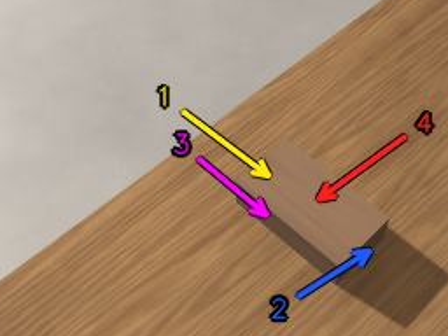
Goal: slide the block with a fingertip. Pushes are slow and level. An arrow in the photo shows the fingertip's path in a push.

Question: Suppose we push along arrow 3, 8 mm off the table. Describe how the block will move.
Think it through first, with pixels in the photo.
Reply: The push goes from [199, 159] to [266, 214].
In the photo, it goes mostly right.
The center of mass is at [310, 209].
The push's line passes below the center of mass.
Pushing right, below the center of mass, turns it counterclockwise.
Answer: It slides, and turns counterclockwise by about 20° (seen from above).
